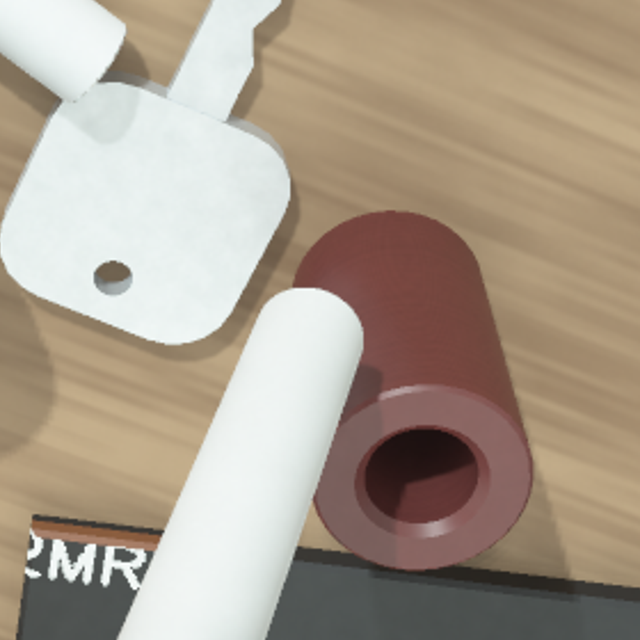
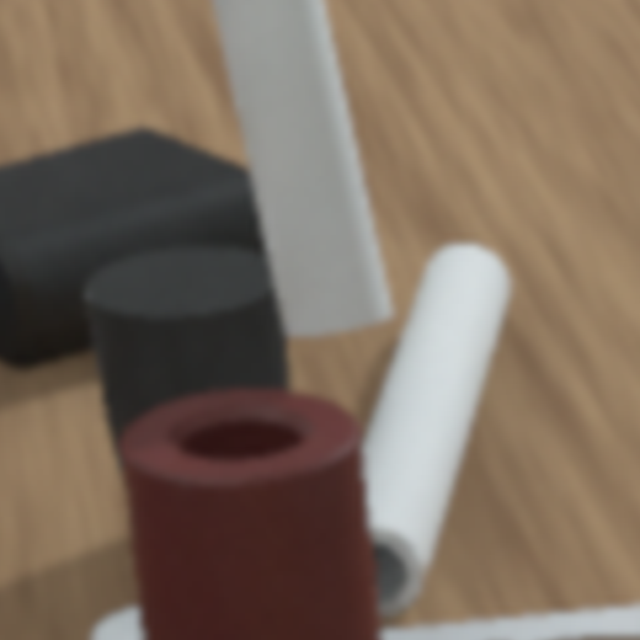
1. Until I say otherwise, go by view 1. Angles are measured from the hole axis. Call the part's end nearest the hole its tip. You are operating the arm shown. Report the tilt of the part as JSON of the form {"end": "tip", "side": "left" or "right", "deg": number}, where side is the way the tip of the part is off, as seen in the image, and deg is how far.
{"end": "tip", "side": "right", "deg": 14}

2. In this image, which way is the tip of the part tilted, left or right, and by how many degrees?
Right, 14 degrees

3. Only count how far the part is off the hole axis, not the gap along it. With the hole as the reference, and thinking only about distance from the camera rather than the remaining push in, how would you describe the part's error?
Closer to the camera than the target

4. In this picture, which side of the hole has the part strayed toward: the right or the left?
It has strayed toward the left.
